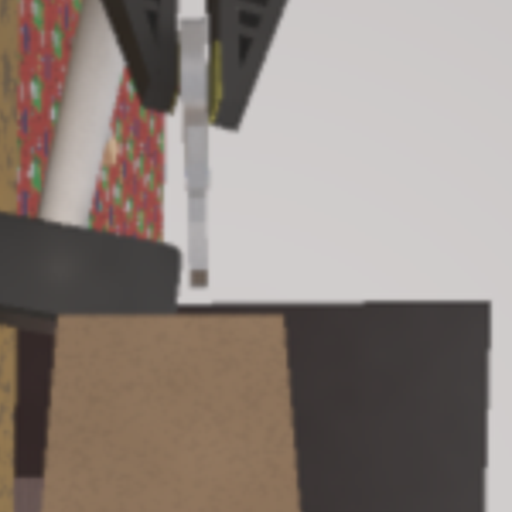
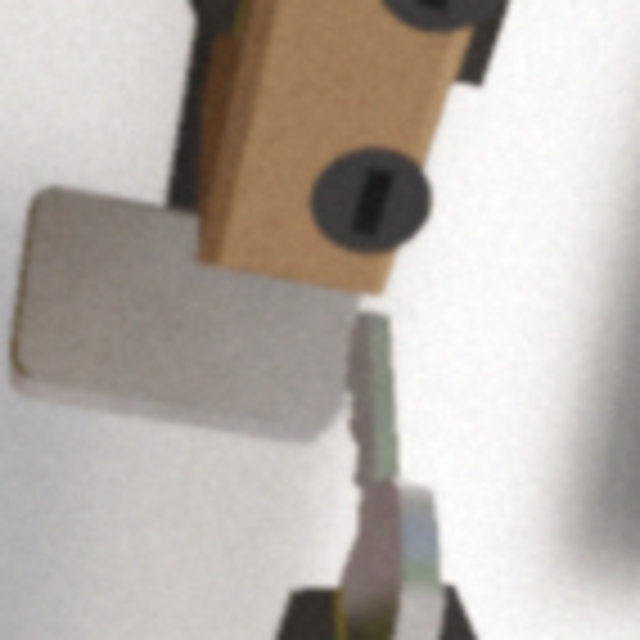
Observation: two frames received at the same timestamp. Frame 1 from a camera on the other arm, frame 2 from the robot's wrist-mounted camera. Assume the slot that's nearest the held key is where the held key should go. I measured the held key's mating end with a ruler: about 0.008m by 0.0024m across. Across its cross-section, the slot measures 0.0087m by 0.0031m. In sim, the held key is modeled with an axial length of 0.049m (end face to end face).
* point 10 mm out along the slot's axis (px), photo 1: (223, 342)
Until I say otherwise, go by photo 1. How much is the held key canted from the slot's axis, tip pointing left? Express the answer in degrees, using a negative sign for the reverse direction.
0.0
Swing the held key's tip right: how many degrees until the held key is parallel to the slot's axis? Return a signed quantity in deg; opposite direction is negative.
0.0
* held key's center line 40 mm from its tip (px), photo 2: (382, 625)
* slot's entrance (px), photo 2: (372, 202)
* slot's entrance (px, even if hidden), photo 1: (225, 403)
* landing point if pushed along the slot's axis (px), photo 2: (358, 170)
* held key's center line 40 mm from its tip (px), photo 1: (195, 101)
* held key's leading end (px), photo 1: (198, 277)
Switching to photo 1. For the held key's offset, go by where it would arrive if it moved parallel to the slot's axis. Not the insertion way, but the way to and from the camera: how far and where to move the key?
3.4 mm closer to the camera
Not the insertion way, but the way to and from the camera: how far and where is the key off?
3.4 mm too far from the camera
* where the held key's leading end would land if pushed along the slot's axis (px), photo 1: (202, 426)
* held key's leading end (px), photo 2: (366, 324)
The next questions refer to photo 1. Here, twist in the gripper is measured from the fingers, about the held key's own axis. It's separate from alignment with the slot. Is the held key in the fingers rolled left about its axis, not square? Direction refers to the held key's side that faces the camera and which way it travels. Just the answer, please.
yes
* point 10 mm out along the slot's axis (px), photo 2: (375, 257)
